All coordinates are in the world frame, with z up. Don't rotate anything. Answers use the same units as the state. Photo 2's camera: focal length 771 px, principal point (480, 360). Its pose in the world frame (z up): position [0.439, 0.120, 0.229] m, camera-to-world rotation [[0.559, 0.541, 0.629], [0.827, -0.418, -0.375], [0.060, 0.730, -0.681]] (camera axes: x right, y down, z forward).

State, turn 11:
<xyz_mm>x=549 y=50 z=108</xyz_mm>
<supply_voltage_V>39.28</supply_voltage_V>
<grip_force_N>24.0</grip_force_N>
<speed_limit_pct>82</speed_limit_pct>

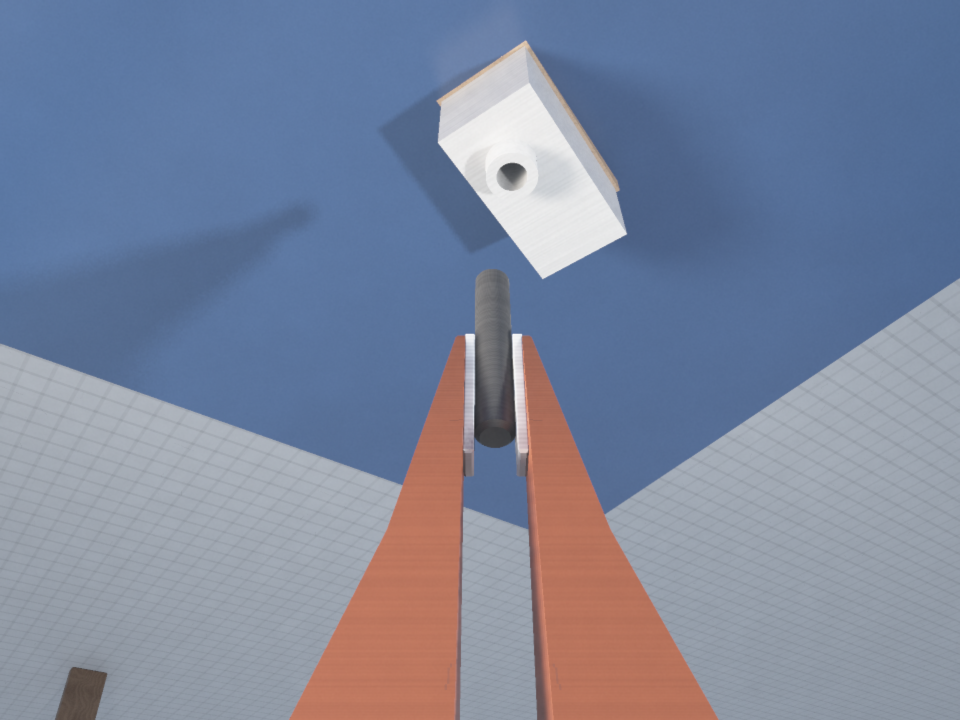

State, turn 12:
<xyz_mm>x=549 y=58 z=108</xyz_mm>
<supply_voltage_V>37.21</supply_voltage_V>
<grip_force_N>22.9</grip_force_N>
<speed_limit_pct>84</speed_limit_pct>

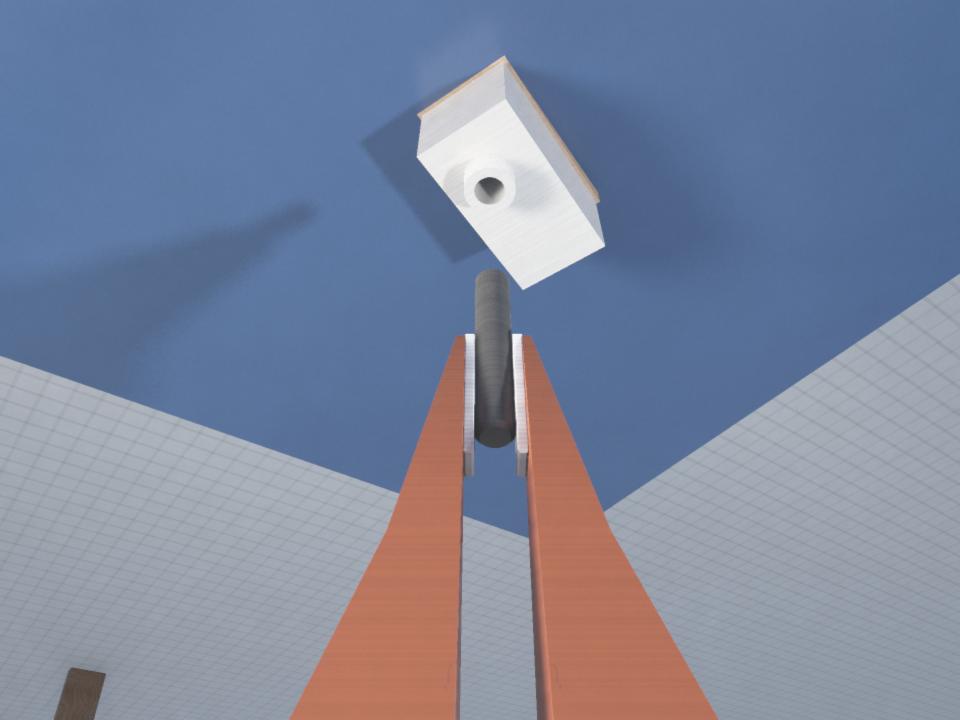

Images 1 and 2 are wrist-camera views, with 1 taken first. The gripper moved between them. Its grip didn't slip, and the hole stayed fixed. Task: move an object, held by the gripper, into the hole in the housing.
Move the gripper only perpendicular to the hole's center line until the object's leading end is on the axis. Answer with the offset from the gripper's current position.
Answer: x=0 y=0 z=0
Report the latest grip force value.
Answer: 22.9 N
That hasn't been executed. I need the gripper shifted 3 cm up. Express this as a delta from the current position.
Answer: x=0 y=0 z=30
